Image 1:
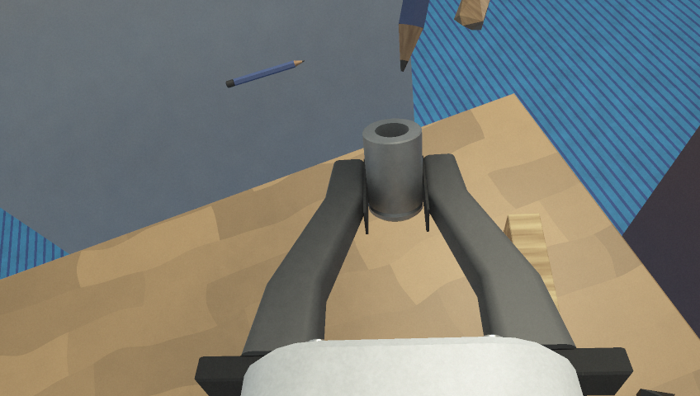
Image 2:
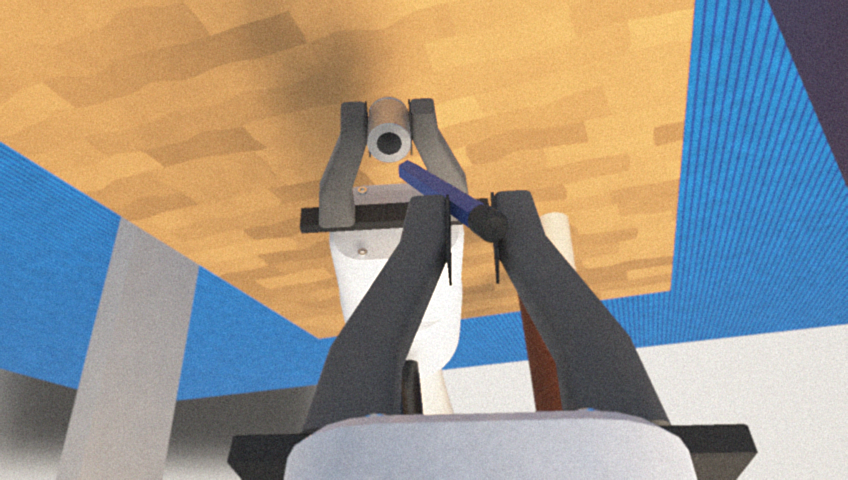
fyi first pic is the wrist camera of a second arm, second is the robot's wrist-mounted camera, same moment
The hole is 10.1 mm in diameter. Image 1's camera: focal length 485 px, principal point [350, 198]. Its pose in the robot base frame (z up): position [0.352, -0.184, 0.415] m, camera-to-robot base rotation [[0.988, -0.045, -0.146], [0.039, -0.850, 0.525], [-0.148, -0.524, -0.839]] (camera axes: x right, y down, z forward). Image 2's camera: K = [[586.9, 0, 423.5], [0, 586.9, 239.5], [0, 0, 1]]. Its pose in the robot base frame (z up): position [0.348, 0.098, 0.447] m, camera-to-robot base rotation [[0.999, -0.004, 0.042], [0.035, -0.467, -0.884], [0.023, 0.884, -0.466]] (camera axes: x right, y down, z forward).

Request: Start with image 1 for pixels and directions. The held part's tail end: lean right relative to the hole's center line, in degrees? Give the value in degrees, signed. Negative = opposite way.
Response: 14
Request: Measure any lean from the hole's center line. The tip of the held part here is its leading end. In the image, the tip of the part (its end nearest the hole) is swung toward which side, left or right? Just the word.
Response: left
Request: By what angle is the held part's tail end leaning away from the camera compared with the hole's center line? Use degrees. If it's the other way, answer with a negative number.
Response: 19
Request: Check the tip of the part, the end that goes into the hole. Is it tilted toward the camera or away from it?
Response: Toward the camera
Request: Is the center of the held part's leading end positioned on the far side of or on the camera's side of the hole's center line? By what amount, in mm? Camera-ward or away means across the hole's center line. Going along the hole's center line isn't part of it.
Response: 0 mm
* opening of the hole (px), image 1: [391, 129]
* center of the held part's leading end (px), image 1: [402, 71]
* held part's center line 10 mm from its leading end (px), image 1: [409, 33]
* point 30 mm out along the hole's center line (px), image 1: [386, 25]
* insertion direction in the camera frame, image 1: [0.09, 0.84, 0.53]
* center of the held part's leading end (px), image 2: [399, 165]
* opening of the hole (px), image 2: [389, 143]
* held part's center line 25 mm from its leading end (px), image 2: [418, 177]
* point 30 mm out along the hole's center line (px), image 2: [390, 182]
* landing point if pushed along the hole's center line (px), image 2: [398, 143]
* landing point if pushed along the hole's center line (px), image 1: [404, 129]
